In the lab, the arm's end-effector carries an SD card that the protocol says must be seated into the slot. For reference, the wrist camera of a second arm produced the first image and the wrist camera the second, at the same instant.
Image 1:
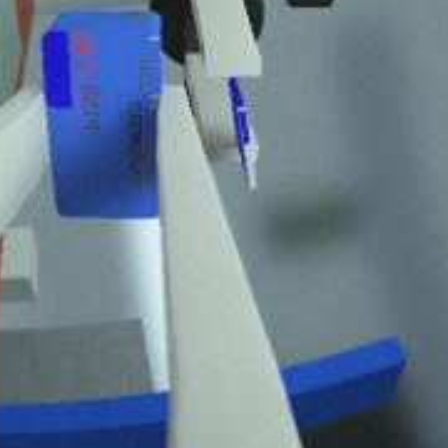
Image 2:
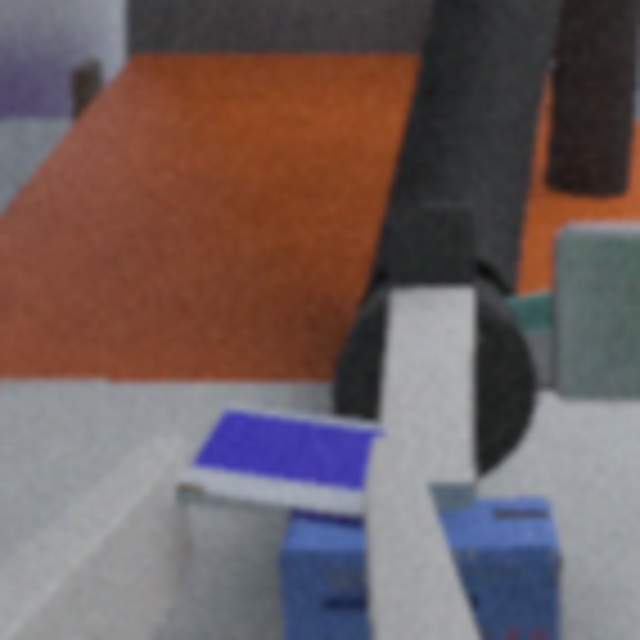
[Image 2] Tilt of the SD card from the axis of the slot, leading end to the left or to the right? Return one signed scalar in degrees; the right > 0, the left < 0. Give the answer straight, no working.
0
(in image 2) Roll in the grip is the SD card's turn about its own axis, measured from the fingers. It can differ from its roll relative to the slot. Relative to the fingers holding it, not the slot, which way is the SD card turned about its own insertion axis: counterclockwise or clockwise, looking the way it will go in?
Clockwise
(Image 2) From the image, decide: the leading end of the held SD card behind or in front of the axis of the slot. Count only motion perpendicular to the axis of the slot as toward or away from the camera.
In front
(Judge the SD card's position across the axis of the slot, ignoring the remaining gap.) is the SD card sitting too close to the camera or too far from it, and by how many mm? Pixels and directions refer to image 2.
too close to the camera, 28 mm
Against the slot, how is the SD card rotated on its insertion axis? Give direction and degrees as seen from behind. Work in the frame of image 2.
Clockwise 9°
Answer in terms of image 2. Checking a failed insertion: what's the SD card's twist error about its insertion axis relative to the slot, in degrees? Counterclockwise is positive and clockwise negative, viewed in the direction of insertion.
-9°
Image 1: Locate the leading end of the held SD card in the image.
(248,151)
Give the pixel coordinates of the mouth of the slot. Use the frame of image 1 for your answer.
(126,108)
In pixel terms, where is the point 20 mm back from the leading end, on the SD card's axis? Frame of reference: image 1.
(239,120)
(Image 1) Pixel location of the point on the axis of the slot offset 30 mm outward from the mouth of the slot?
(133,70)
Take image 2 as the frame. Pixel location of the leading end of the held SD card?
(306,421)
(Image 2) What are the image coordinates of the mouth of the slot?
(400,603)
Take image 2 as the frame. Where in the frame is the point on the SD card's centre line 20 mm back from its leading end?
(287,472)
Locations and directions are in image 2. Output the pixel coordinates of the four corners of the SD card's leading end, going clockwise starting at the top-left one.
(228,403), (387,425), (385,438), (227,416)
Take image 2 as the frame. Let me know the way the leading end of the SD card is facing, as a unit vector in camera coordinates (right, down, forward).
[0.00, -0.19, 0.98]
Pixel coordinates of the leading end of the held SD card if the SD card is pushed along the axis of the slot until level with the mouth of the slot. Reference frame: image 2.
(306,420)
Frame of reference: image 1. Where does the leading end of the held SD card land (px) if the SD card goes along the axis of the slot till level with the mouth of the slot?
(248,151)
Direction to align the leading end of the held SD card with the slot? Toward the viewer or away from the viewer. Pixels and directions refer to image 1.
Toward
